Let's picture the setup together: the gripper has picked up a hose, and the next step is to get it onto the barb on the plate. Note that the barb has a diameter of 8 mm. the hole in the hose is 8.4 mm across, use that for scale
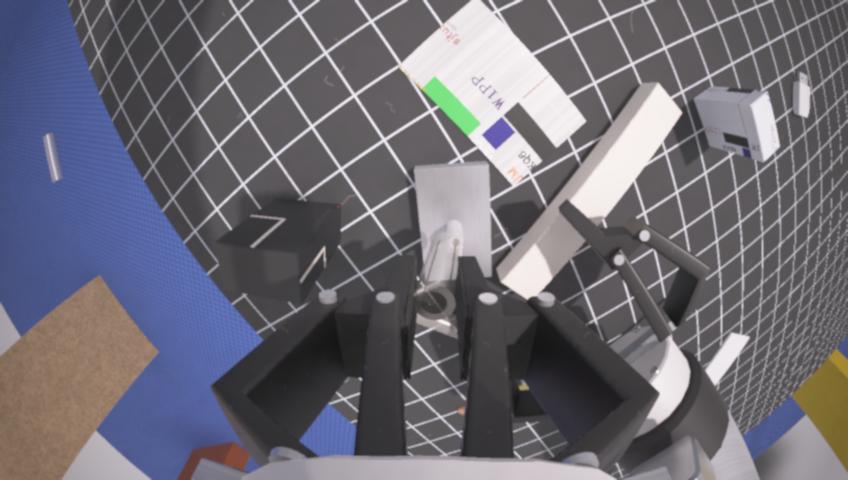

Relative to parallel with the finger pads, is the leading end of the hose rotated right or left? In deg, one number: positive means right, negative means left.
6
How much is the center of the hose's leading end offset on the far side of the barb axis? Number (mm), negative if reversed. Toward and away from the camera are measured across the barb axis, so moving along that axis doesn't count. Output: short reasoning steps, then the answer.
Leading end at (446, 246), barb at (455, 242)
Gap along the axis ≈ 11.4 mm
Pushed straight on, it lands at (445, 236)
Its miss has a component of 7.0 px to the near side
Scale that way ≈ 2.01 px/mm
Offset = 7.0 / 2.01 = 3.5 mm
So: -3.5
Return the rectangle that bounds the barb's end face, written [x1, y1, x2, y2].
[449, 236, 462, 248]
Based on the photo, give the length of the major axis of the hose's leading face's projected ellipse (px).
31
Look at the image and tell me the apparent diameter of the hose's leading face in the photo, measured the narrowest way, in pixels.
28
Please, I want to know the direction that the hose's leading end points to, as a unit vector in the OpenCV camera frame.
[0.14, -0.38, 0.91]
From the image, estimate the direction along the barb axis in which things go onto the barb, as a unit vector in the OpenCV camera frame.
[0.02, -0.39, 0.92]
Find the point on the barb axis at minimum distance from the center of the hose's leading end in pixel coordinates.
(457, 252)
